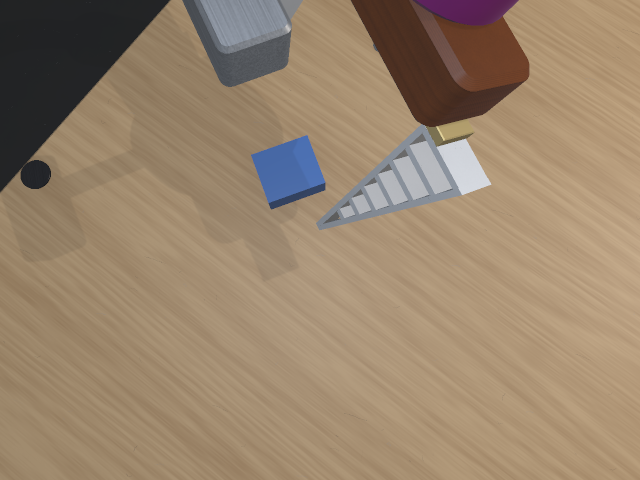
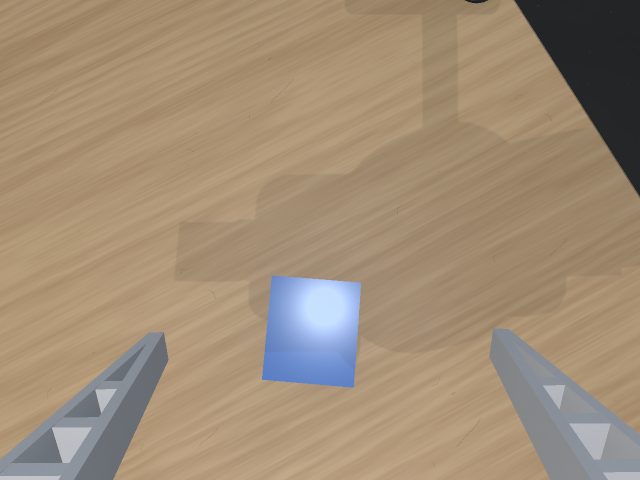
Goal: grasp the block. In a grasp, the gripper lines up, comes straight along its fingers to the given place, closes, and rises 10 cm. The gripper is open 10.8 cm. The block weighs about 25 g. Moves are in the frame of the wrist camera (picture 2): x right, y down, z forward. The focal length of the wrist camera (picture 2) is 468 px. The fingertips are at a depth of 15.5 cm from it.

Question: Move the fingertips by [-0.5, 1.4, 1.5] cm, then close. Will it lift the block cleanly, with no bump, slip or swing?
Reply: No.

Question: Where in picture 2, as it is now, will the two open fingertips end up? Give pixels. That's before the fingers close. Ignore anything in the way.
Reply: [165, 374] and [462, 371]

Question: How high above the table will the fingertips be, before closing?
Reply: 3.0 cm
